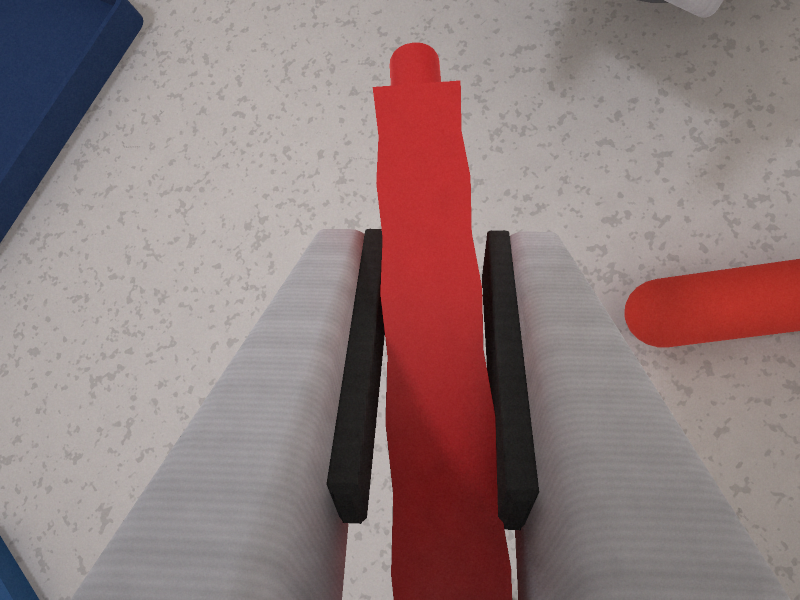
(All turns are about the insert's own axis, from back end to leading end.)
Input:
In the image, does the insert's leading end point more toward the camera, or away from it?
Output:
Away
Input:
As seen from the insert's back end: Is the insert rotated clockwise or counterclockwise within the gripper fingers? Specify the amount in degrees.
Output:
Counterclockwise, 0.2°
